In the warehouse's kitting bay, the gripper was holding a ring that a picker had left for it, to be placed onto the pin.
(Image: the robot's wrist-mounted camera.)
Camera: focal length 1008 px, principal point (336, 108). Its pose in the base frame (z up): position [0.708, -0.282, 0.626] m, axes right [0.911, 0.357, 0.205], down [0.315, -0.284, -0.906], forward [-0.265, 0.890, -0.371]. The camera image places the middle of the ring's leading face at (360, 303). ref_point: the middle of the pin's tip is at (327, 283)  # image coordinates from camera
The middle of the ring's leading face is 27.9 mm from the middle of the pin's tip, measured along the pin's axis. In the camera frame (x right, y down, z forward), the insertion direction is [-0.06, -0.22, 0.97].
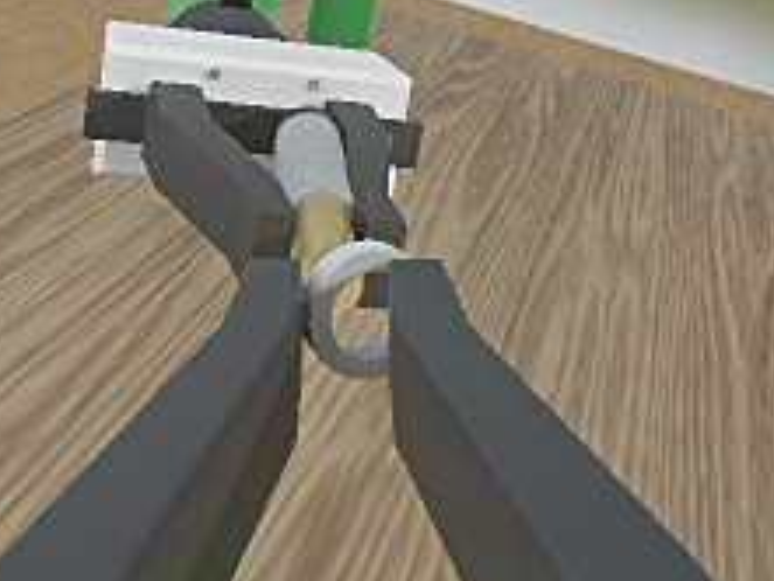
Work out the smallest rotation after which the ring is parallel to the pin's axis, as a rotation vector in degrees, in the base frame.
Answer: [8, 0, -17]
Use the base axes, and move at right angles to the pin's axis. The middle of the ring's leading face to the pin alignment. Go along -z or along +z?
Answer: -z
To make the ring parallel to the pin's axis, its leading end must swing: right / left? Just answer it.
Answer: right
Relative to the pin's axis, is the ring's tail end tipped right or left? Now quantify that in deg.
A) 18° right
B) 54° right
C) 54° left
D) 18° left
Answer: A
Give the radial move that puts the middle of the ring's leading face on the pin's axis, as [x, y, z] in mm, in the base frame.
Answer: [-1.9, -2.4, -8.0]
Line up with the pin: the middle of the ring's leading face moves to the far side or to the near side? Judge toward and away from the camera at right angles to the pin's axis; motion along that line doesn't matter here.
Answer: far side
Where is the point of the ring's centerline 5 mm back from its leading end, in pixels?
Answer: (371, 313)
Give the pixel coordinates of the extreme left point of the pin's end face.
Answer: (293, 289)
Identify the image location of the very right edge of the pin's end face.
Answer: (362, 276)
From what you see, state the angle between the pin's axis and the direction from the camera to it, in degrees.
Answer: 23
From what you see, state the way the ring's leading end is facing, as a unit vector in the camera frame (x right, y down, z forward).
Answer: [-0.37, -0.14, 0.92]
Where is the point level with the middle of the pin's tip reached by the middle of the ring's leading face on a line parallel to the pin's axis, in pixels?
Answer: (348, 248)
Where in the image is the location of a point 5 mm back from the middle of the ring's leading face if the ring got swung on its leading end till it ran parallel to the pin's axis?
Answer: (362, 315)
